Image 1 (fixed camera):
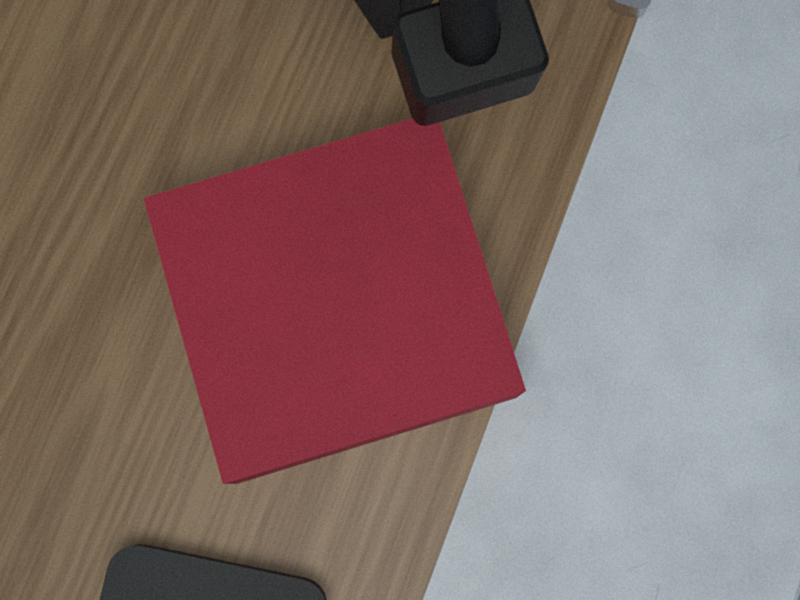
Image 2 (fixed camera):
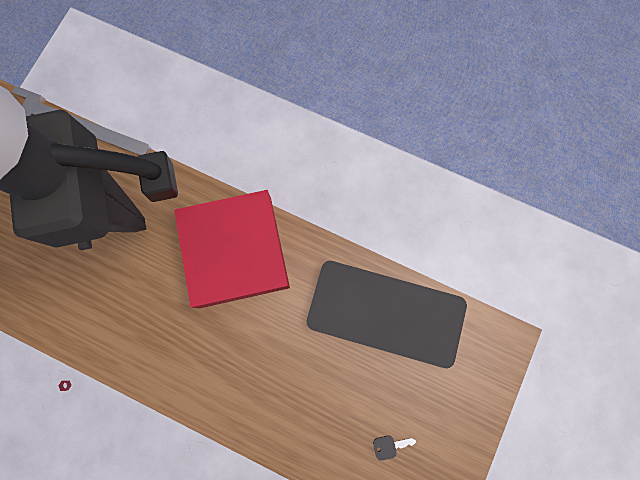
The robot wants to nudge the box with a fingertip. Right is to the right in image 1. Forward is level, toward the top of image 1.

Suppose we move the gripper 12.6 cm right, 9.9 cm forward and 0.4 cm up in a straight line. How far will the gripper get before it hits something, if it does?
All the way
